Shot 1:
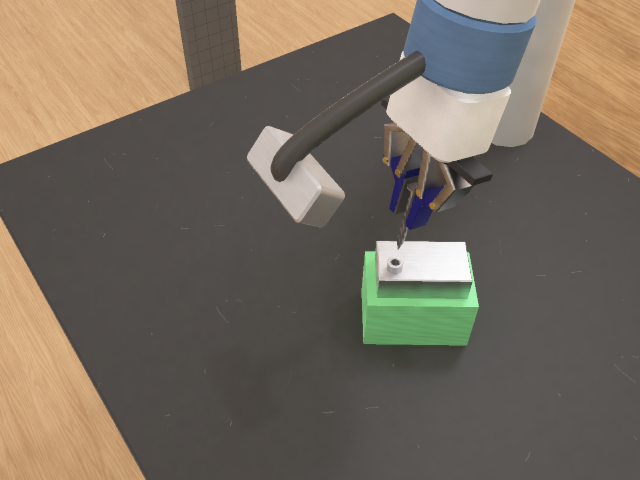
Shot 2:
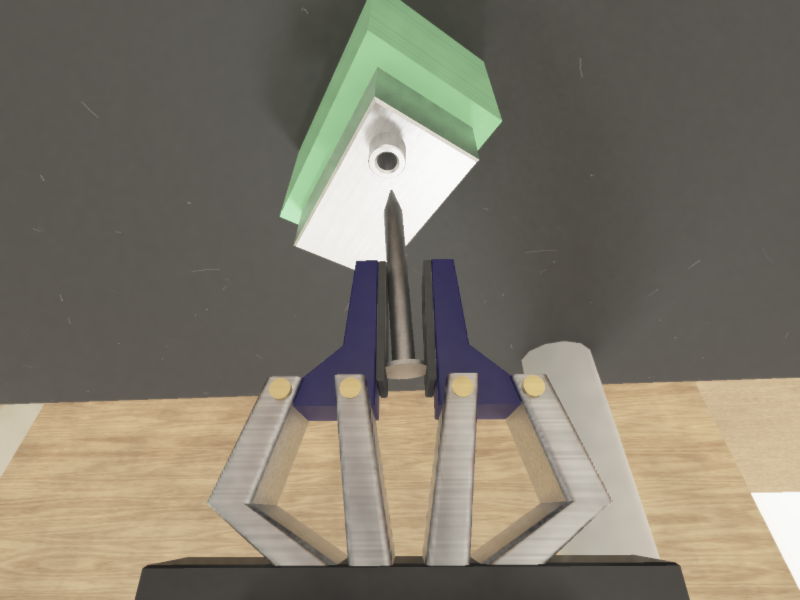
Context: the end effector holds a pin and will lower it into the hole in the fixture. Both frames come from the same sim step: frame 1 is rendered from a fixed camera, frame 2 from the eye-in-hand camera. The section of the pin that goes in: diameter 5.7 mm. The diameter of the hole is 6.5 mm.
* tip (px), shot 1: x=398, y=249
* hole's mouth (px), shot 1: x=395, y=261
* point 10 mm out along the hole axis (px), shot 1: x=396, y=253
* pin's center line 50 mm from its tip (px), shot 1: x=413, y=195
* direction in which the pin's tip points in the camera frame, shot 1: [-0.14, 0.76, 0.63]
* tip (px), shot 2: x=391, y=190
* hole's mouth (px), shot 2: x=387, y=162
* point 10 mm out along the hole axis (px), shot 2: x=386, y=181
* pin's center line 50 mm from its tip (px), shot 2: x=402, y=343
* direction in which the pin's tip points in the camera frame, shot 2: [-0.07, -0.89, 0.46]
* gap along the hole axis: 11.4 mm
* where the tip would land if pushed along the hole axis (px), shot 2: x=392, y=168
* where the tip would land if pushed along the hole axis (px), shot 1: x=396, y=259

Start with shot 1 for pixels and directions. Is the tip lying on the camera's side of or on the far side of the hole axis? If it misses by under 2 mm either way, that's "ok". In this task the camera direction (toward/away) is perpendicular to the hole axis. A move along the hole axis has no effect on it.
far side

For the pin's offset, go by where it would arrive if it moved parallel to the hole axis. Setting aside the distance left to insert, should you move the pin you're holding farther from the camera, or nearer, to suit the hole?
Nearer

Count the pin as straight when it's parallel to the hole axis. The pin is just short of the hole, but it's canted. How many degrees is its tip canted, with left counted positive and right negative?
+6°

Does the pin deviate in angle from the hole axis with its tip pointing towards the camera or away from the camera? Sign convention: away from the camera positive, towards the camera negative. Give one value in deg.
-11
